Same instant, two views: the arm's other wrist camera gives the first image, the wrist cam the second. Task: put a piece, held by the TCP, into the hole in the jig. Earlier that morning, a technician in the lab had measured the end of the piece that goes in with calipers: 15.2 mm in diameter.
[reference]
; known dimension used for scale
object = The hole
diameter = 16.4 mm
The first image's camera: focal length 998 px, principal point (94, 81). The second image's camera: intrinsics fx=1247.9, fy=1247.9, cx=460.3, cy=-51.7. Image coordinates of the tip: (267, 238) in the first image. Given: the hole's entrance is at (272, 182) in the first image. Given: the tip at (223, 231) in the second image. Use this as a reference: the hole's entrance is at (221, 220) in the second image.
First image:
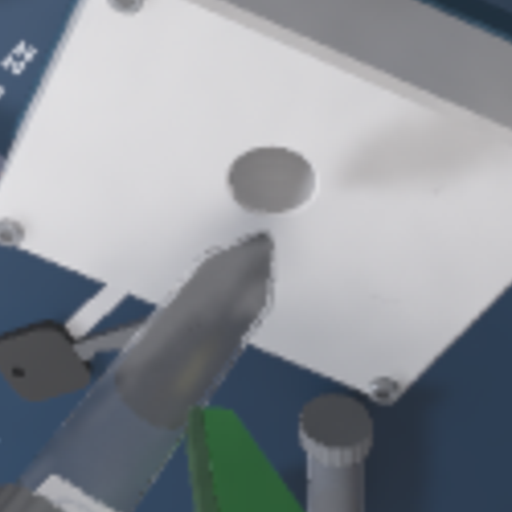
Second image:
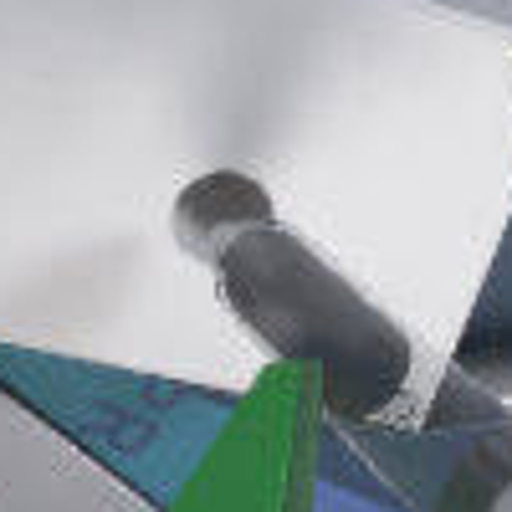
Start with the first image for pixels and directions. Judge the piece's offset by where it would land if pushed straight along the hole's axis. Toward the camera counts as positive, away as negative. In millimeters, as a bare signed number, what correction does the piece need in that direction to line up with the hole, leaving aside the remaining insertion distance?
4

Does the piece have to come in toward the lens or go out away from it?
in
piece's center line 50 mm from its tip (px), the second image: (399, 400)
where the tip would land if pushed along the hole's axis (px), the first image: (269, 198)
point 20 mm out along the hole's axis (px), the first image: (269, 255)
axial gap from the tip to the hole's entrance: 11 mm

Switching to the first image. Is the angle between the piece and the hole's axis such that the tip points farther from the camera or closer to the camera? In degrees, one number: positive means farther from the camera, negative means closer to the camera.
2.7

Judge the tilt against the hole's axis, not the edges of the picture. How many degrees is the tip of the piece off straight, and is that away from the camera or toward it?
2.7°, away from the camera

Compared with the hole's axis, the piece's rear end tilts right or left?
left

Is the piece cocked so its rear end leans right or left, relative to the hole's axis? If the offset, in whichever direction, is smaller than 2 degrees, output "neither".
left
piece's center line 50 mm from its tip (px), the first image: (125, 428)
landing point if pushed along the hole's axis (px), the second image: (221, 198)
